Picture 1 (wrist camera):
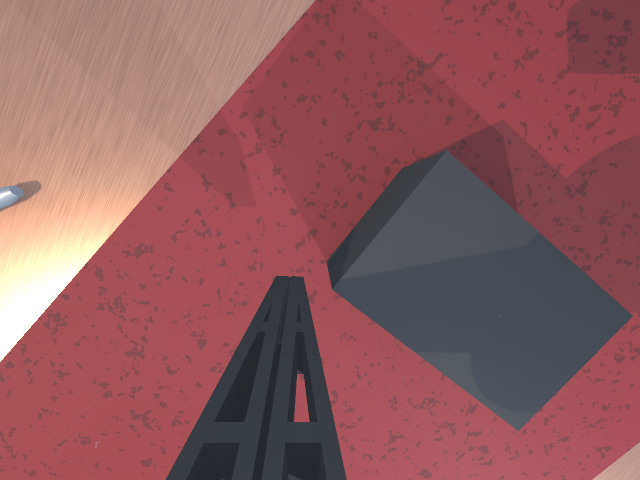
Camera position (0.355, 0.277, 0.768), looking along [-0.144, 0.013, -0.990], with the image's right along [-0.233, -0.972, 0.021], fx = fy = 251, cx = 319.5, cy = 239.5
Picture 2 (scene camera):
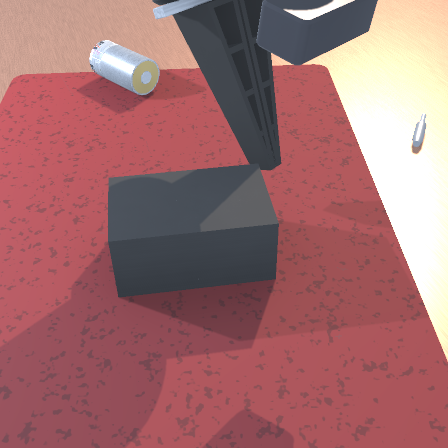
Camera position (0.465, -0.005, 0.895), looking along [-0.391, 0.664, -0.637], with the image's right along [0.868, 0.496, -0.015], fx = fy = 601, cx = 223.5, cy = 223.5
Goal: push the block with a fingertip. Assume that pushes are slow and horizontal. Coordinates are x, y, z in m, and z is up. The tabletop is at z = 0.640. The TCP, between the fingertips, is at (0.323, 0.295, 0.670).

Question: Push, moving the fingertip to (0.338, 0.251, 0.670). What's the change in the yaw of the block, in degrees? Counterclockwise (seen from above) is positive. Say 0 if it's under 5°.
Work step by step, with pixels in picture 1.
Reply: The push goes from (290, 293) to (390, 230).
In picture 1, it goes mostly right.
The center of mass is at (453, 283). Projected to the push's height, it's at (464, 290).
The push's line passes above the center of mass.
Pushing right, above the center of mass, turns it clockwise.
Answer: -22

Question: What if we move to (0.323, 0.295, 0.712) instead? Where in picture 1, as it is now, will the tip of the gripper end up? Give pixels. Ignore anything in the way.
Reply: (274, 353)

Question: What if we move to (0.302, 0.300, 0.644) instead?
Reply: (295, 315)
